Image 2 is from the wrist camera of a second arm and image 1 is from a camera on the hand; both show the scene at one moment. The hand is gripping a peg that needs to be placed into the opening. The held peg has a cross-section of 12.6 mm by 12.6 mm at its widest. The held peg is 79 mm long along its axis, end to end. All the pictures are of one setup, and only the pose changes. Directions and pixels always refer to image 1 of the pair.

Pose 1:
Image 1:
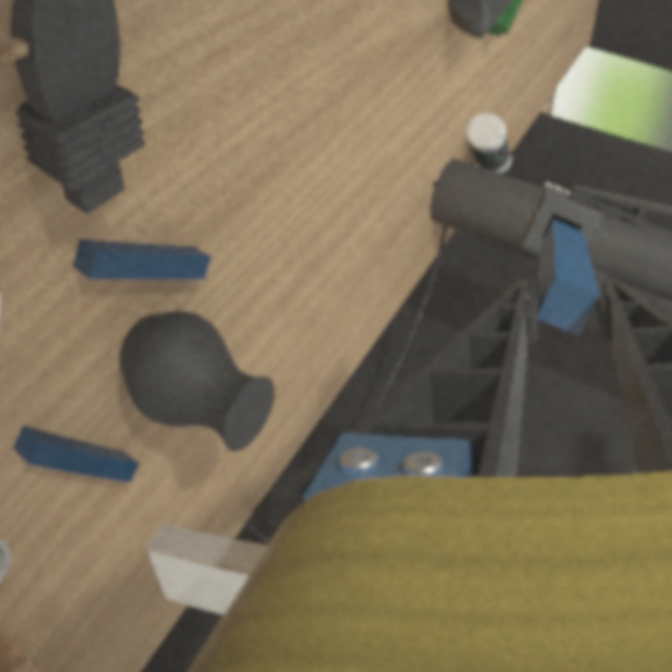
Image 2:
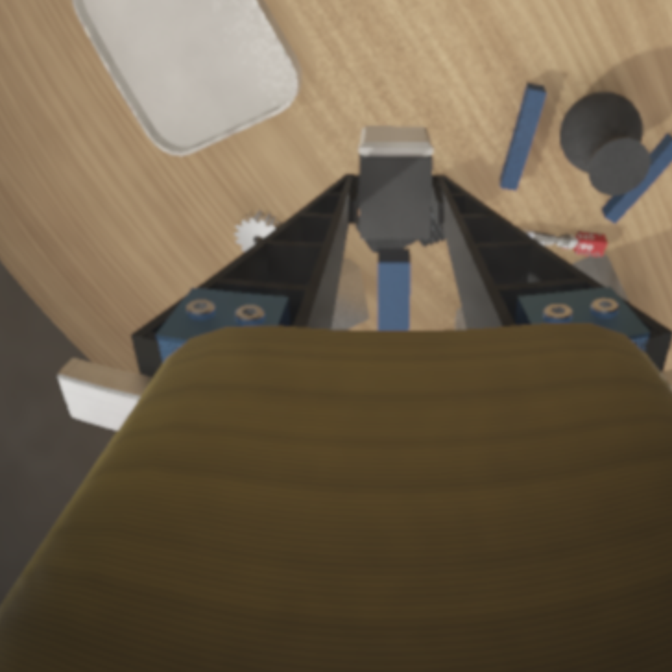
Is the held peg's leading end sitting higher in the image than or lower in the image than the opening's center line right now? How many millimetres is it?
0 mm

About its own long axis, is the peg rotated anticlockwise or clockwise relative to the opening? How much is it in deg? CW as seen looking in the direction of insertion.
0.0°

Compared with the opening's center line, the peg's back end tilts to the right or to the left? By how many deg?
right, 0.2°

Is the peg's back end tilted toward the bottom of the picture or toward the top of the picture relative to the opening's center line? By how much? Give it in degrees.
down, 0.3°

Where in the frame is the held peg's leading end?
(561, 240)

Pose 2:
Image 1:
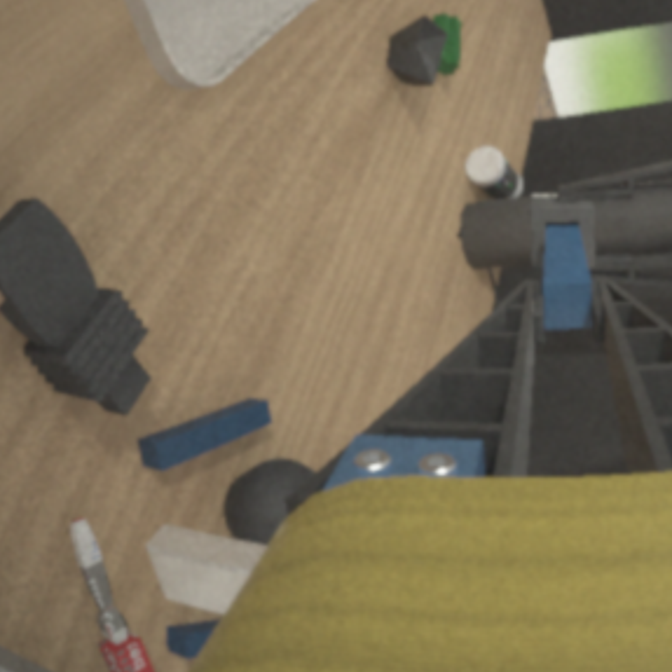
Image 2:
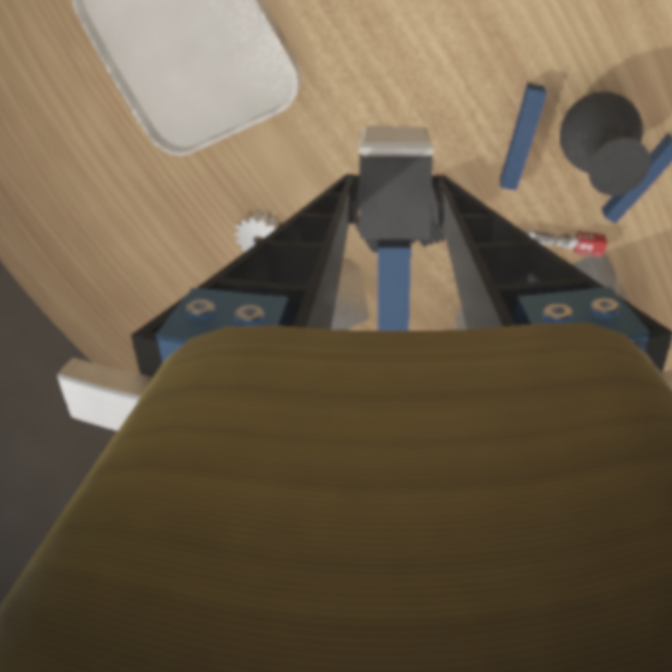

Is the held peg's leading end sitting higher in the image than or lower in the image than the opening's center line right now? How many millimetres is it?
0 mm

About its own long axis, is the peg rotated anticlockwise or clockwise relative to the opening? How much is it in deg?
0.0°

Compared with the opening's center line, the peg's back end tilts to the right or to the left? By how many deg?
0.0°

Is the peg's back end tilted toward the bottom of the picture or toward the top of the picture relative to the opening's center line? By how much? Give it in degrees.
0.0°

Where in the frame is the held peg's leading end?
(563, 242)

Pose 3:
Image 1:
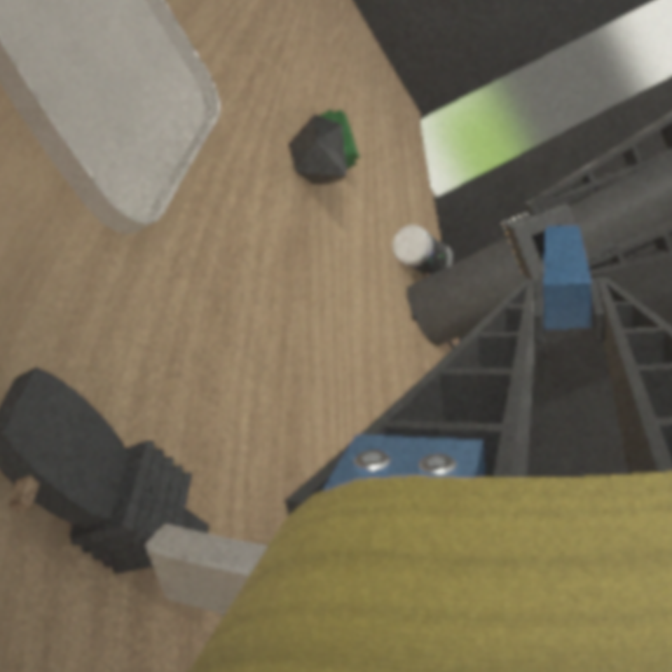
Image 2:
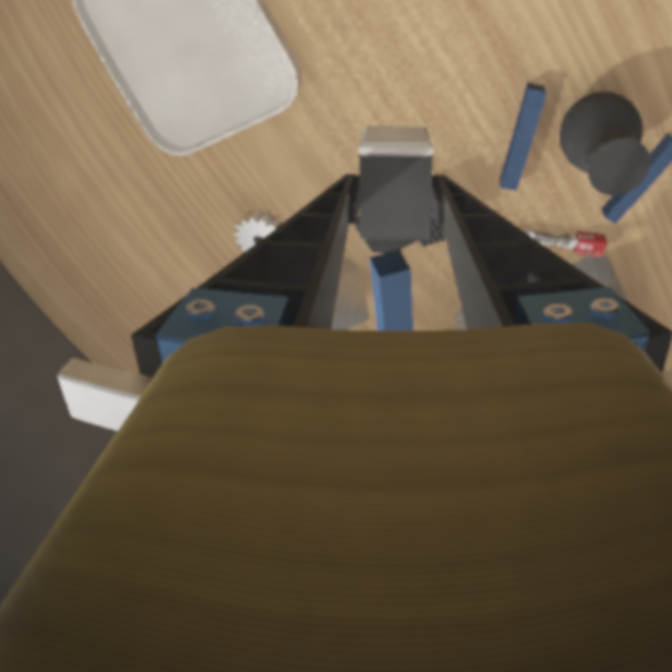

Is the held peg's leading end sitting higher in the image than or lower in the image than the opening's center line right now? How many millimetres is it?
higher, 2 mm

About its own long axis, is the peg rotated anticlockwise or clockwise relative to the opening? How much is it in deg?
clockwise, 18.4°

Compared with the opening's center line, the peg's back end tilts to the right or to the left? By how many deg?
left, 11.2°

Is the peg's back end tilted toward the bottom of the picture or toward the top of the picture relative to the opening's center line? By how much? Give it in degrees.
down, 8.0°

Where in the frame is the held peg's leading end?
(563, 242)

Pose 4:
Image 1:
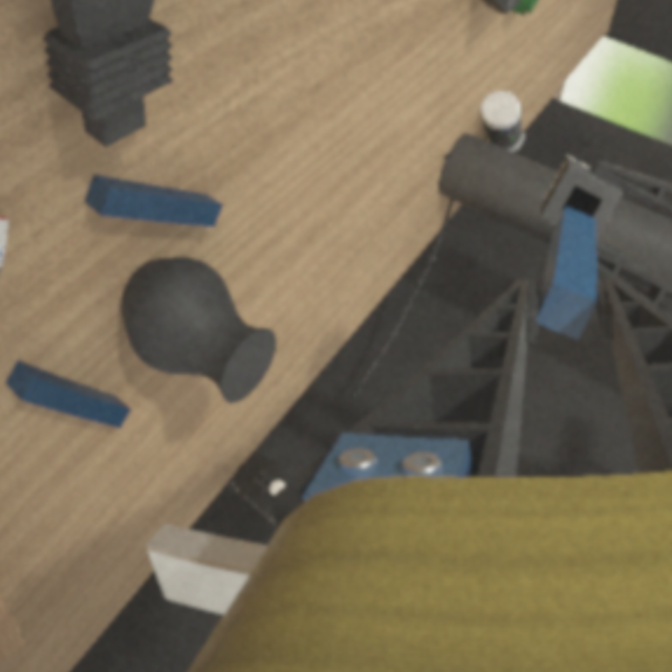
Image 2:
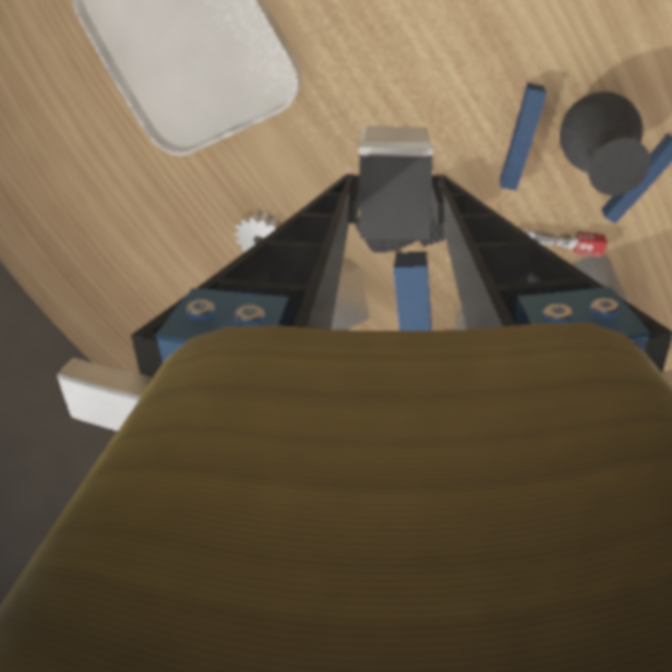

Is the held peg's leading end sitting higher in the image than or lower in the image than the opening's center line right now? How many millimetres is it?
lower, 5 mm

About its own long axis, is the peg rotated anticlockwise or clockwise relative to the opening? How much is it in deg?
anticlockwise, 5.4°

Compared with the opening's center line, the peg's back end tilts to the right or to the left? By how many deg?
left, 2.8°

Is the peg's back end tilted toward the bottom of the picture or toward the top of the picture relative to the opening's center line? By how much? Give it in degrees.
down, 4.4°

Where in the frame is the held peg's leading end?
(573, 227)

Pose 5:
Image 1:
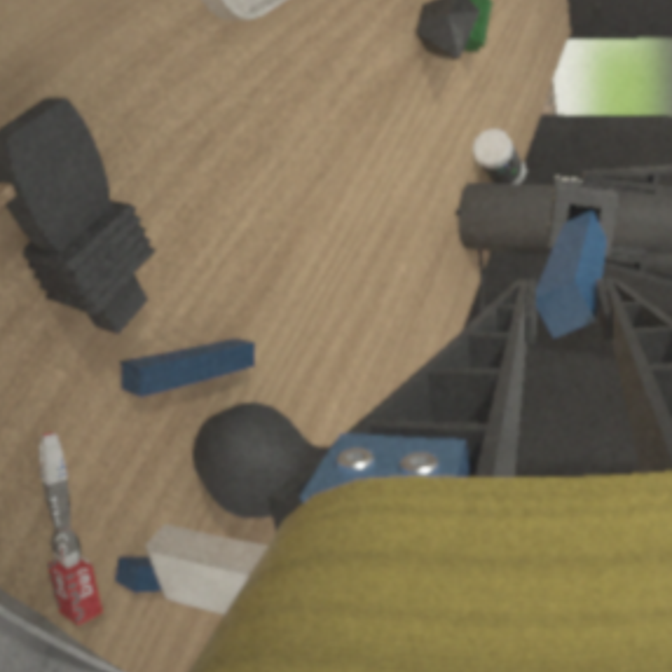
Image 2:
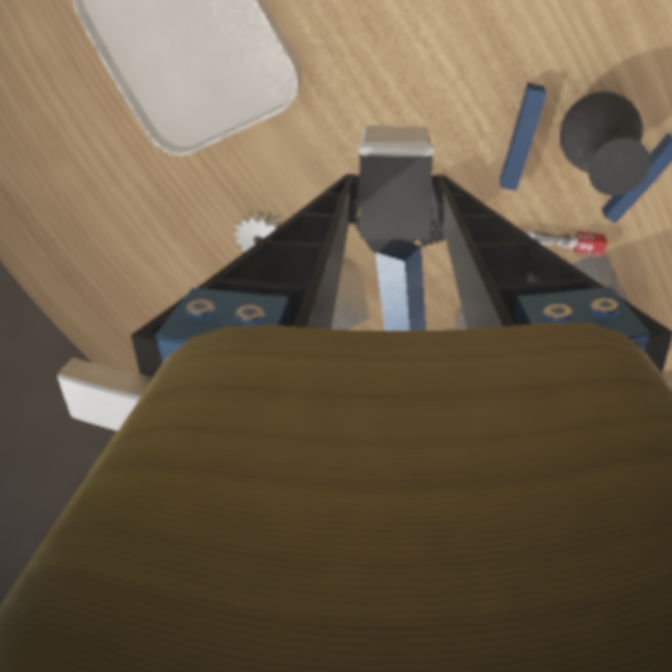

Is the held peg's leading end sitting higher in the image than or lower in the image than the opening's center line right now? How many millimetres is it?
lower, 2 mm

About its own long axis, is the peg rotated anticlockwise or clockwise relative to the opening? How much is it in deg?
anticlockwise, 34.6°

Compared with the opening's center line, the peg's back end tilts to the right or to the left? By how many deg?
left, 6.8°

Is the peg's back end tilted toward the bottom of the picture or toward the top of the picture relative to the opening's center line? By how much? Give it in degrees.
down, 3.8°

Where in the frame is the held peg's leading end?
(585, 231)

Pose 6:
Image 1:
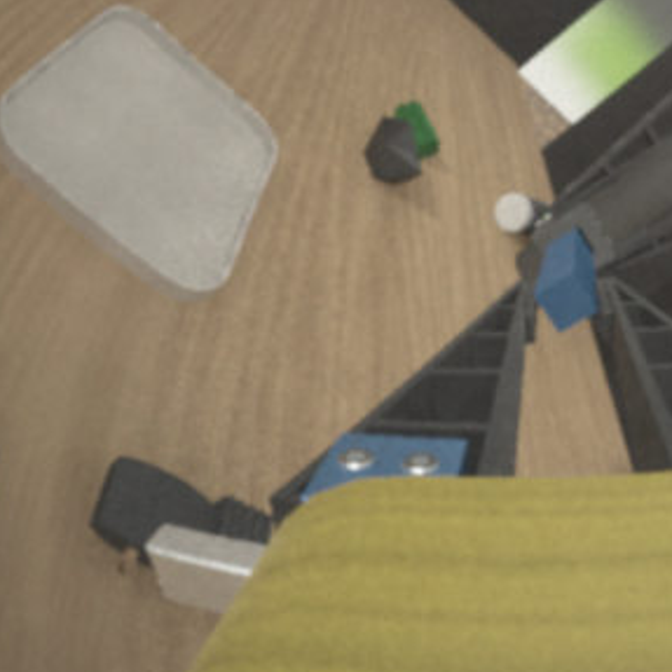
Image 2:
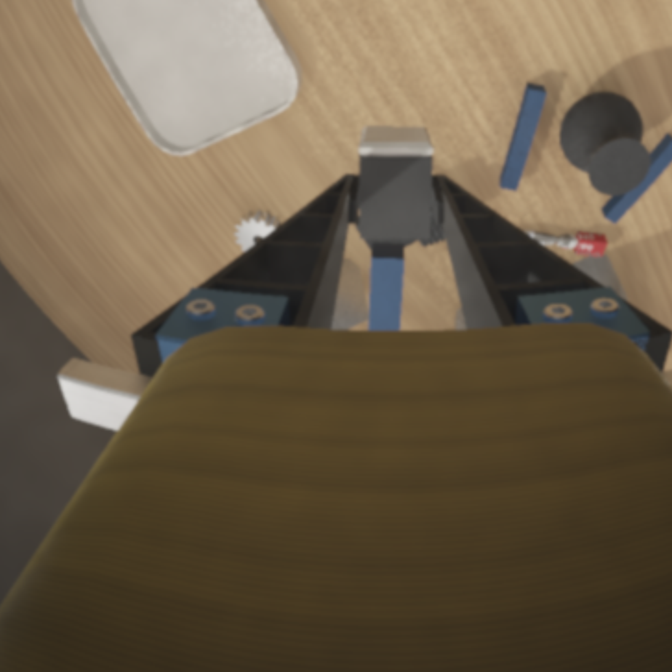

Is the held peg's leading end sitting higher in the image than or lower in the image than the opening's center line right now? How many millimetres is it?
higher, 2 mm

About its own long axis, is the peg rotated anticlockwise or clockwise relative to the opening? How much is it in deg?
anticlockwise, 0.4°

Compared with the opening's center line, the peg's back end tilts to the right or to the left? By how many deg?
left, 1.3°

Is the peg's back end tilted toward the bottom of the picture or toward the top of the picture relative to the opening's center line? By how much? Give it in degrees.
up, 1.5°

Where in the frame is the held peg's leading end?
(570, 249)
